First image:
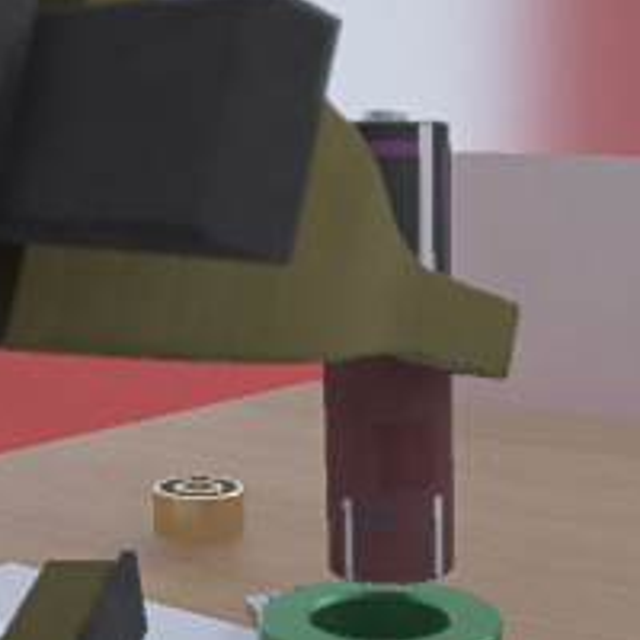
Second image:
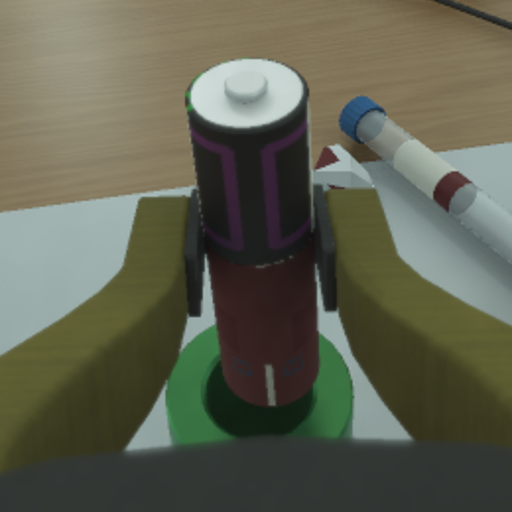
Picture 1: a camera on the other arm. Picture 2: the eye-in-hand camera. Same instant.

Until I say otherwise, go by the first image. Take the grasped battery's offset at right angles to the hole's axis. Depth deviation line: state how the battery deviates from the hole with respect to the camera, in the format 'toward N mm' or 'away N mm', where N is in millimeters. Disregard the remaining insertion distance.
toward 1.6 mm

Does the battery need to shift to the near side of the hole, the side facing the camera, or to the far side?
far

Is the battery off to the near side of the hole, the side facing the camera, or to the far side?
near

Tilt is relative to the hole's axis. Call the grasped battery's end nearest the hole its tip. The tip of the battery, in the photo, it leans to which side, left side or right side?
right

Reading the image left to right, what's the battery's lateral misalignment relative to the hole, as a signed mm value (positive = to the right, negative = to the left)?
+1.2 mm

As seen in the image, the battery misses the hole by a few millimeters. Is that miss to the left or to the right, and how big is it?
To the right, 1.2 mm
